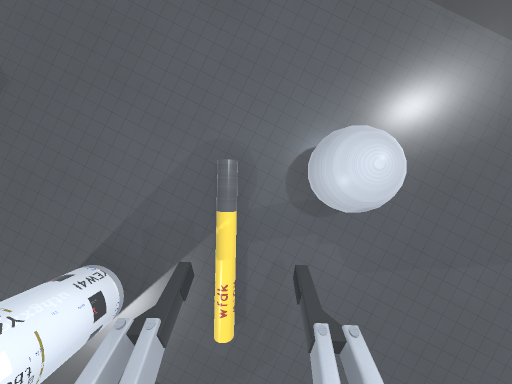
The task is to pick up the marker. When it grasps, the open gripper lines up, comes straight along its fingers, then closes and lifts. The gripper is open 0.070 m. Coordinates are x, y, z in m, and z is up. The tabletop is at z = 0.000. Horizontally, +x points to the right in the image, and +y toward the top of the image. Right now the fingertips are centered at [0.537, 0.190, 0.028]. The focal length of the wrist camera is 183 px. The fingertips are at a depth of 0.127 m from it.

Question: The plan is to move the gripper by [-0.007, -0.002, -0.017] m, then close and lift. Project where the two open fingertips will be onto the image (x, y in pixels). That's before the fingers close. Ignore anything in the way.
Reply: [192, 262] and [281, 264]

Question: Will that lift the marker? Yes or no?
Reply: Yes
